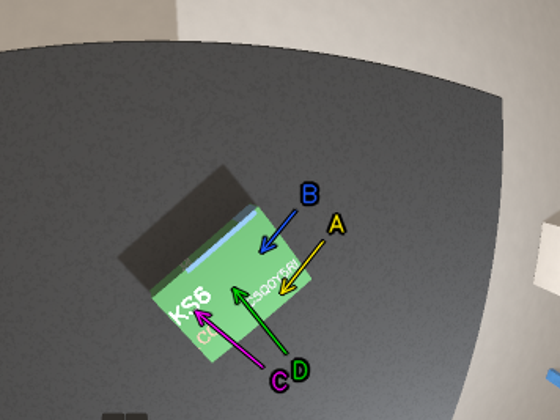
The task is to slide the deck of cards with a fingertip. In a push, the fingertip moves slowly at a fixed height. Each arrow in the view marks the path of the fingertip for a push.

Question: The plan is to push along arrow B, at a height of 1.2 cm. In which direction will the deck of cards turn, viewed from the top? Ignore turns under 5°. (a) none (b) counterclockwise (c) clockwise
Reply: a
